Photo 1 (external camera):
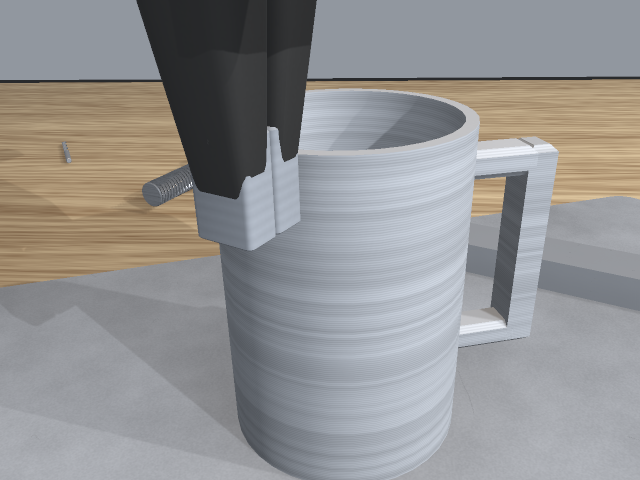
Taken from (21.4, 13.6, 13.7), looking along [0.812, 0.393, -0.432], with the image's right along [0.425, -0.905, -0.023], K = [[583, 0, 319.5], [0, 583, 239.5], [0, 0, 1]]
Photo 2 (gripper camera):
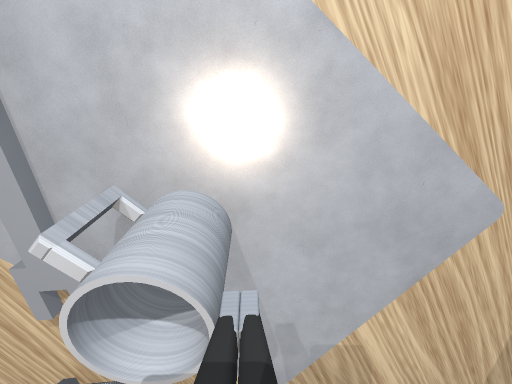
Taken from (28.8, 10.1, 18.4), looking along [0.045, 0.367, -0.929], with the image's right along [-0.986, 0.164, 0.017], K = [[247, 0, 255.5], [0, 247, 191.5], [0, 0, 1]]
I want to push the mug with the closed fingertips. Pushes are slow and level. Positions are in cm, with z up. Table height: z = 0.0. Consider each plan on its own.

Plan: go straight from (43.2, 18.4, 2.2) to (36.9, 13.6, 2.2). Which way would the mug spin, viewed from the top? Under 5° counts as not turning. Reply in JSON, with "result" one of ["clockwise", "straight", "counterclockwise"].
{"result": "clockwise"}

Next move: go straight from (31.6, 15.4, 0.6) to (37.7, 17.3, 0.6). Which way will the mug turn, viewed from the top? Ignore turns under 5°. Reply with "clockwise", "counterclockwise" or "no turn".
counterclockwise

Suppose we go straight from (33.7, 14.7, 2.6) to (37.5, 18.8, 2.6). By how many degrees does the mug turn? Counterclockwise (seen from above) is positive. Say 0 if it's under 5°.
29
